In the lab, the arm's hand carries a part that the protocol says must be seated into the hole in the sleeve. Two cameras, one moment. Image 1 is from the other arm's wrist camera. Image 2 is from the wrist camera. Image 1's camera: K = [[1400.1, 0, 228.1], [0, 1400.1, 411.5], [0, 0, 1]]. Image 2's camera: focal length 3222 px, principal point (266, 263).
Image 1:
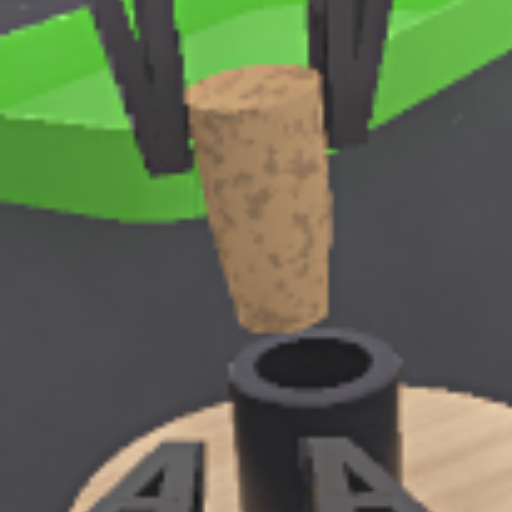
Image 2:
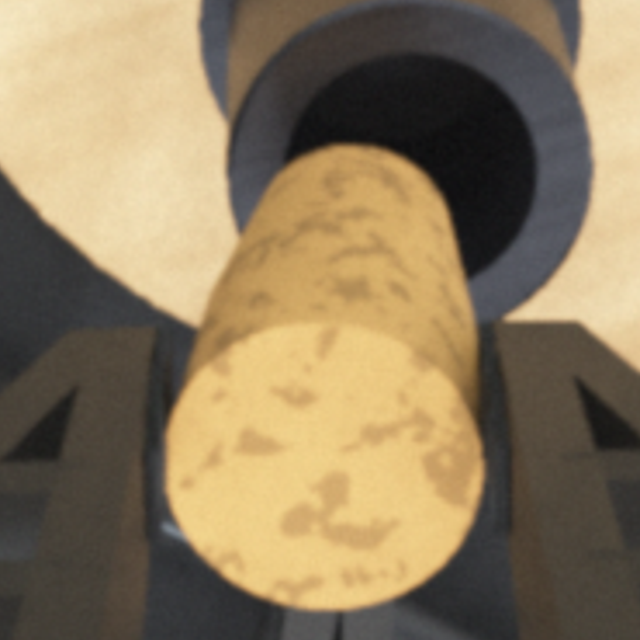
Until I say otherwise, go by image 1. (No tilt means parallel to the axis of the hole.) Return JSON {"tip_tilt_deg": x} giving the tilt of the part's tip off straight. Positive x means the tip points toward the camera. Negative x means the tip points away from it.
{"tip_tilt_deg": -3}
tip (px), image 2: (352, 238)
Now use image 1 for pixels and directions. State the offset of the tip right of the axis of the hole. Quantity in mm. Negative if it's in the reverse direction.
-3.2
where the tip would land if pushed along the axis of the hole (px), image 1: (287, 370)
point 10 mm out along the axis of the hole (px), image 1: (309, 286)
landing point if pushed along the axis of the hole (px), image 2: (348, 190)
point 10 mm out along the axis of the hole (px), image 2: (418, 237)
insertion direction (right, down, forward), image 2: [0.00, -0.36, 0.93]
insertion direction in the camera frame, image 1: [0.08, 0.88, 0.46]
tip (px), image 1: (283, 312)
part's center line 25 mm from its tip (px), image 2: (325, 445)
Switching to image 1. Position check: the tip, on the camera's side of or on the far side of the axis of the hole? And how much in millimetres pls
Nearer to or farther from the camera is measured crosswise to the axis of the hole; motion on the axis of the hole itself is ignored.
camera's side, 1.7 mm
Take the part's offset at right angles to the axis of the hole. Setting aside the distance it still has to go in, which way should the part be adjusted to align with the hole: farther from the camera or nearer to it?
Farther
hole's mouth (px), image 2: (410, 175)
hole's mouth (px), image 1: (313, 362)
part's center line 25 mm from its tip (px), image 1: (254, 108)
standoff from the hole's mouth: 7.7 mm
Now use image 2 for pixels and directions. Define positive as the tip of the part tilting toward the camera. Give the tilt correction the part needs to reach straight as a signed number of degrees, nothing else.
-2
